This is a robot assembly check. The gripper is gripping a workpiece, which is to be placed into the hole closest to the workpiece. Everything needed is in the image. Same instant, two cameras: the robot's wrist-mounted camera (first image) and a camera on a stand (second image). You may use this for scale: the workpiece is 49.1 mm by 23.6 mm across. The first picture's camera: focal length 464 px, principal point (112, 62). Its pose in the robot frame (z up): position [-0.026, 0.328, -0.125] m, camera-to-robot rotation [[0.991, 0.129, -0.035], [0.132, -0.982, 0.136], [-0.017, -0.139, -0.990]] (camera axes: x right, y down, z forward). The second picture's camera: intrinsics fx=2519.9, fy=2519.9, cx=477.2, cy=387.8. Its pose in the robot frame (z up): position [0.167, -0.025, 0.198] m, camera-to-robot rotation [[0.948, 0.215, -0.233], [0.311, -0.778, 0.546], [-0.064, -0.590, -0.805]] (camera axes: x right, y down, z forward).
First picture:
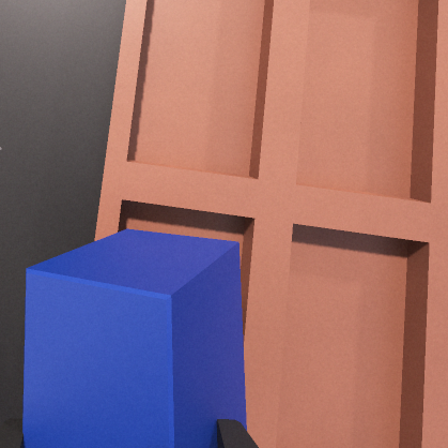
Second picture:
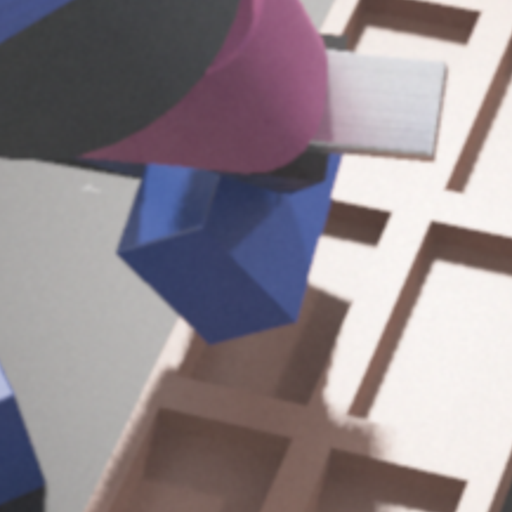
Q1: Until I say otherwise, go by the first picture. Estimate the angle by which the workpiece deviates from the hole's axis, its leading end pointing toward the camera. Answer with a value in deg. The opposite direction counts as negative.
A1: -8
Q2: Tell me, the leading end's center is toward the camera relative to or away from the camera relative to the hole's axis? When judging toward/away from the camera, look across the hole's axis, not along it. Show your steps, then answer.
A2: The first picture: leading end at (183, 368), hole at (174, 338)
The second picture: leading end at (279, 246), hole at (286, 291)
Let g be the gap along the axis, d the offset away from the first picture's camera, and s the offset to the right in the first picture
s ≈ 0.4 mm
In the first picture it looks 5.1 mm out along the axis: 0.4 g + 0.92 d = 5.1
In the second picture it looks 9.8 mm out along the axis: 0.63 g - 0.77 d - 0.1 s = 9.8
Solving: g = 14.6 mm, d = -0.8 mm
Answer: Toward
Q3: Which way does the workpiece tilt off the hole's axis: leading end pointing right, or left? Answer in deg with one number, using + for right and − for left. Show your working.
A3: Leading end at (183, 368)
20 mm back along its center line: (136, 425)
If it were straight, that would be at (201, 437)
The difference has a component of 61.9 px left
At about 6.61 px/mm, that's 61.9 / 6.61 = 9.4 mm
Its back end leans asin(9.4 / 20) = 28° that way, so its leading end points right
Answer: 28
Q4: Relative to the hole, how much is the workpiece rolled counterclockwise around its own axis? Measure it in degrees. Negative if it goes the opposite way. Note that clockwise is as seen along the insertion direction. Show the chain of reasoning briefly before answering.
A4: Across its leading end, its midline runs from (131, 354) to (243, 384)
Matched to the hole, that would run from (131, 346) to (242, 393)
So it's rolled about 8° counterclockwise
Answer: 8
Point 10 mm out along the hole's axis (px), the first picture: (179, 361)
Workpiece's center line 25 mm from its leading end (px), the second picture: (210, 174)
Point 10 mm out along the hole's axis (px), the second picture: (280, 263)
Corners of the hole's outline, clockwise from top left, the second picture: (267, 184), (394, 211), (307, 406), (174, 375)
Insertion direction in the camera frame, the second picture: [0.06, 0.59, 0.80]
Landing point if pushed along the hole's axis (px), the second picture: (288, 288)
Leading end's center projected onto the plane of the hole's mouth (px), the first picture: (174, 334)
